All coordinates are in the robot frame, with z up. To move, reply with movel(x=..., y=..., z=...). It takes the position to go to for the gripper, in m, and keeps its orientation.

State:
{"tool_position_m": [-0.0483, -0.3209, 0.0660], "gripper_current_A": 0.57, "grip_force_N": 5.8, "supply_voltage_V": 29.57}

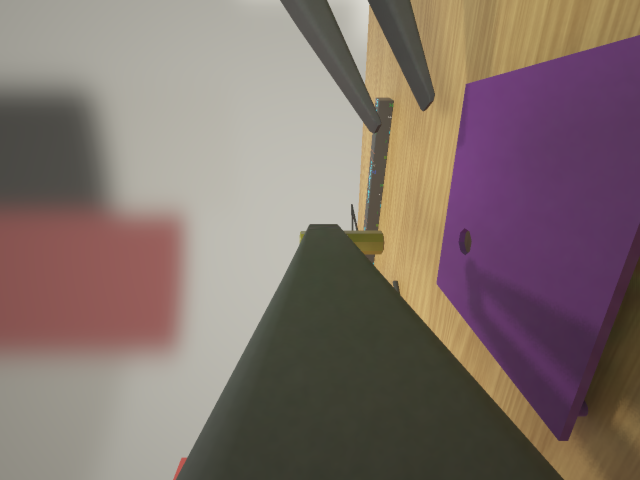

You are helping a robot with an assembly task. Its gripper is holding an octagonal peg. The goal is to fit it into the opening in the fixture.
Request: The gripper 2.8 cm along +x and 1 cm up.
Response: movel(x=-0.0203, y=-0.3209, z=0.0760)
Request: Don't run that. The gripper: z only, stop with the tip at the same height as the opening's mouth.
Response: movel(x=-0.0483, y=-0.3209, z=0.0321)
